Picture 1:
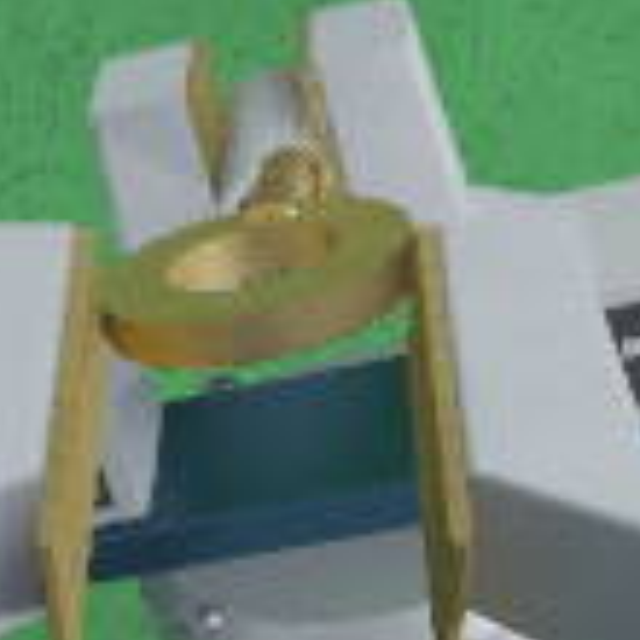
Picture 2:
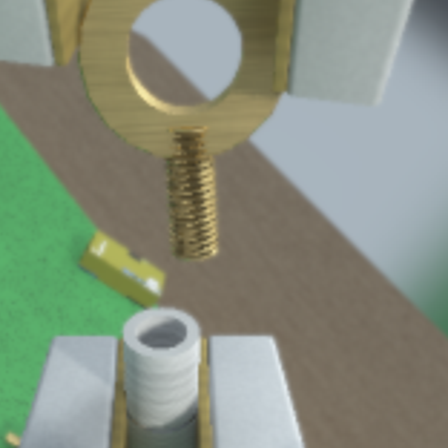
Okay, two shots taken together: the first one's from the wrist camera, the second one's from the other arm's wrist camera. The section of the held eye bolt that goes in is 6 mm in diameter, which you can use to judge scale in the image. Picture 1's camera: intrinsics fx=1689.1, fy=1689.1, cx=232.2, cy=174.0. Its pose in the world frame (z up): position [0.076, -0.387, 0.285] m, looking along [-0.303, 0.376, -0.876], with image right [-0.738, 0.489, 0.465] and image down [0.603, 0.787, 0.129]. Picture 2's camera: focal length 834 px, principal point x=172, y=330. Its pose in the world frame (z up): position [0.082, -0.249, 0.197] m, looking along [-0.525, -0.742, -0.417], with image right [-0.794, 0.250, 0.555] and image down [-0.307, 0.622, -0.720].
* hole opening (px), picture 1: x=270, y=218
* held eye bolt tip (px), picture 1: x=294, y=176
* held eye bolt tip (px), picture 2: x=194, y=251
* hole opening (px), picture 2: x=161, y=331
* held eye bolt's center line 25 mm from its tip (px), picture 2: x=183, y=40
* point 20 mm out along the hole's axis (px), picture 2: x=159, y=188
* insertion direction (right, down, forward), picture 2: [0.00, 0.77, 0.64]
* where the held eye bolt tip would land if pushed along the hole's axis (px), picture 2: x=193, y=296
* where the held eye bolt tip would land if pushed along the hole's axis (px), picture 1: x=295, y=140
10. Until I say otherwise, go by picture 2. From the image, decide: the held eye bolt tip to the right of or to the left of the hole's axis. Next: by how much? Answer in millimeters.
right, 4.0 mm
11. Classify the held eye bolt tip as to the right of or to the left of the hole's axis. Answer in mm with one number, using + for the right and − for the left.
4.0
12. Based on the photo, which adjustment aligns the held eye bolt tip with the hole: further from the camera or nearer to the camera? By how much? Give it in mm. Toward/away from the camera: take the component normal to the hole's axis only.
nearer, 7.1 mm
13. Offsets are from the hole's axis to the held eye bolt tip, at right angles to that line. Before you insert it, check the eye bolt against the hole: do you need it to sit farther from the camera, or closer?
Closer
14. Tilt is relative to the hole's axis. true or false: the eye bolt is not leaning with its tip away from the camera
true
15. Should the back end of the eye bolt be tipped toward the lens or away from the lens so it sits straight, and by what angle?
Toward the lens, 10°
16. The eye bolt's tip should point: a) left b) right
a
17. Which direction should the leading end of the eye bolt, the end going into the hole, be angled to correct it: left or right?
left
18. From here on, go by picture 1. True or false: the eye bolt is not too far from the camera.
True
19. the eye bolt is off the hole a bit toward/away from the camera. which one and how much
toward, 7.9 mm
